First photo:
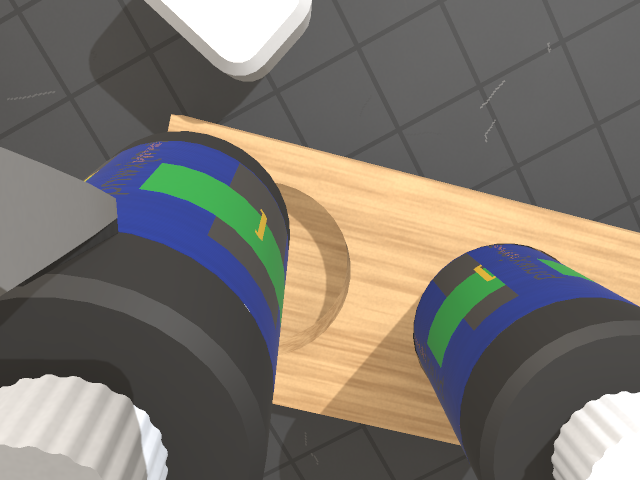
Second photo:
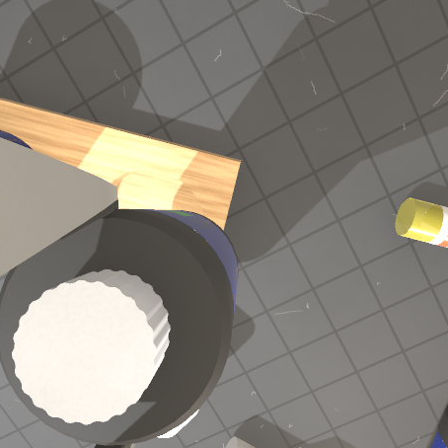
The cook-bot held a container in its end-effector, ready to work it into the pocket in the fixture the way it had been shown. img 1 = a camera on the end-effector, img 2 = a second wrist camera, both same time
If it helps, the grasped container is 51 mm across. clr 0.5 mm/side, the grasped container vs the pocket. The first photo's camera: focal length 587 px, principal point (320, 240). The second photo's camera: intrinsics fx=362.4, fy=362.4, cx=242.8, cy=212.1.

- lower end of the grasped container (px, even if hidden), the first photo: (191, 227)
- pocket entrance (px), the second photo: (149, 226)
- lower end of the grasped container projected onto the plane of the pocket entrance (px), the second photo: (185, 258)
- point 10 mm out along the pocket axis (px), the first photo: (257, 281)
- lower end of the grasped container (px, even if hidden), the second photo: (179, 269)
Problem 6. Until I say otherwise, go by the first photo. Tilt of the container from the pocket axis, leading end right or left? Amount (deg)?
right, 1°
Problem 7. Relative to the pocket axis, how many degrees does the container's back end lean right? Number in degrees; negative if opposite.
-1
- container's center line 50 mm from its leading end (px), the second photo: (148, 296)
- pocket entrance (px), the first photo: (260, 271)
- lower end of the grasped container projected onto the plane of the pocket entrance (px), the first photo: (200, 218)
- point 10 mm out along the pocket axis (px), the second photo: (143, 231)
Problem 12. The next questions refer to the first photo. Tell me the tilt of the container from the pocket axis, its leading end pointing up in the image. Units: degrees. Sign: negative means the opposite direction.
+11
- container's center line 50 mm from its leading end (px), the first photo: (135, 331)
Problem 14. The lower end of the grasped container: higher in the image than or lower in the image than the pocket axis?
higher
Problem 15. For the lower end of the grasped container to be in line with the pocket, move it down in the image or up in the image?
down
